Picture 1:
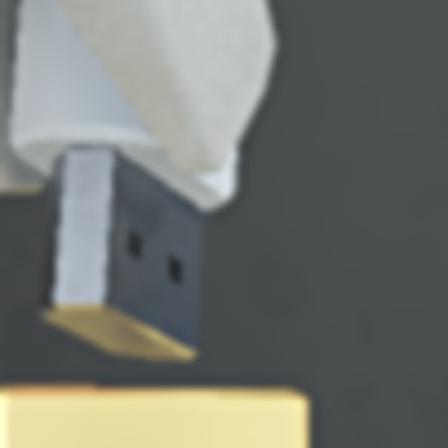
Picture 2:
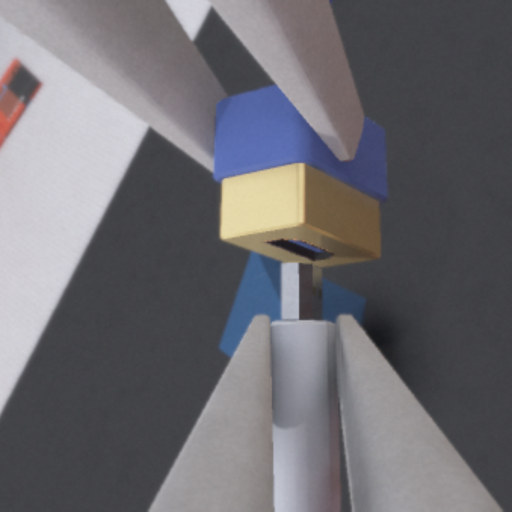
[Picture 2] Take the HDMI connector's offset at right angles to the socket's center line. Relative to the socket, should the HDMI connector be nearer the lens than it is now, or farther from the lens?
Farther

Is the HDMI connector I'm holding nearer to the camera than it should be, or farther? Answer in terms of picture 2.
It's nearer than it should be.

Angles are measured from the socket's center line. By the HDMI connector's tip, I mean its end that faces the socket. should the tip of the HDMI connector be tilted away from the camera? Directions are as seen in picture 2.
yes

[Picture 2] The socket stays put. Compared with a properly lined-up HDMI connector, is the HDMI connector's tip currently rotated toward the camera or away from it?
The tip is rotated 8° toward the camera.
